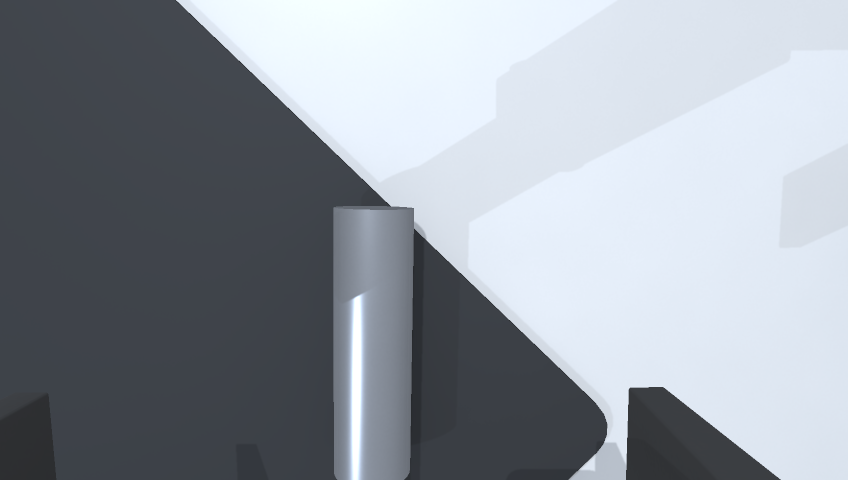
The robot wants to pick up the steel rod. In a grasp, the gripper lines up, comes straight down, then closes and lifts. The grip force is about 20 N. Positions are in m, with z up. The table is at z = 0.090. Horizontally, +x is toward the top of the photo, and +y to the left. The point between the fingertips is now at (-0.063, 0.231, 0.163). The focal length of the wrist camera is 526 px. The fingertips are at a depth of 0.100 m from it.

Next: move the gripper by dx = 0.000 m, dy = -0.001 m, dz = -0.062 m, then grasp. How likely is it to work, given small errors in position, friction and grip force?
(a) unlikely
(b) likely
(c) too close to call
b

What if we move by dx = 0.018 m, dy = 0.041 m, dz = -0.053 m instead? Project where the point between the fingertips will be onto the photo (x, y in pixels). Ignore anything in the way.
(224, 291)

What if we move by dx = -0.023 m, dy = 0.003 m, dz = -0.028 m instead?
(347, 476)
